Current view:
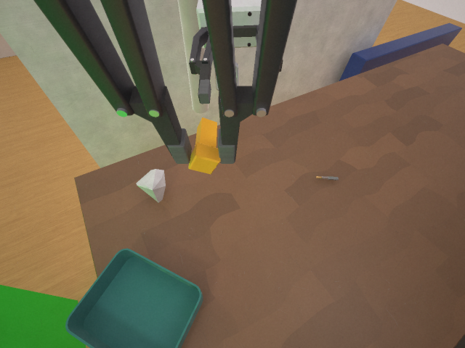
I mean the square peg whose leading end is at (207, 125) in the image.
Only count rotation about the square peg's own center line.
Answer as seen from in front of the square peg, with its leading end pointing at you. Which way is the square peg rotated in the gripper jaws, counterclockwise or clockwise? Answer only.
counterclockwise
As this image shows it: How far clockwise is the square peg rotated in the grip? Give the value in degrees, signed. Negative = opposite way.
25
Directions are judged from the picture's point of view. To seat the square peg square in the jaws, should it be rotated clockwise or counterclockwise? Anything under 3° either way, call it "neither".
counterclockwise
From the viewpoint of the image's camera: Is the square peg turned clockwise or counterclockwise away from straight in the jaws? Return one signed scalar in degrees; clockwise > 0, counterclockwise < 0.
25
